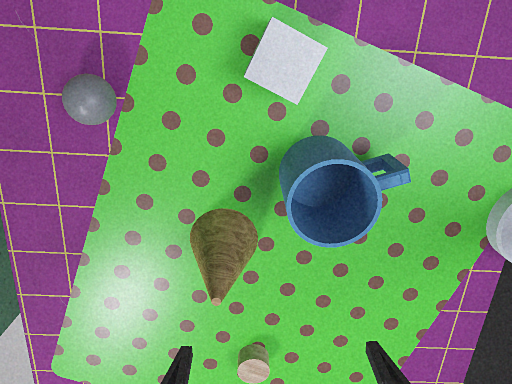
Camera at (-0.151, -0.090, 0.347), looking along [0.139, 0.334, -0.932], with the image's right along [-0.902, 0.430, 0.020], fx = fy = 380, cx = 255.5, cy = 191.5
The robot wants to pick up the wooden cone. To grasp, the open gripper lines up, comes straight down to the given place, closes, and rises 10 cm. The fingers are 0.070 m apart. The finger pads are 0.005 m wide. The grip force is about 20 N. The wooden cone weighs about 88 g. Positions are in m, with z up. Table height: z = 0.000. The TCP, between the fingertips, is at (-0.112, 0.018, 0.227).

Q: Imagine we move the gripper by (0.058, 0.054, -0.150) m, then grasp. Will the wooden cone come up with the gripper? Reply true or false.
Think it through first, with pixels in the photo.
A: Open fingertips: (186, 285) and (270, 283)
Their height above the table: 0.077 m
Way in: clear.
The fingers overlap it by 0.024 m from their tips.
Width at the pads: 0.021 m
Once gripped, the pads press on it about 15° from head-on.
Weight: about 88 g
Center of mass: (222, 253), 0.001 m horizontally from the middle of where it's gripped
The pads can hold that.
Answer: true
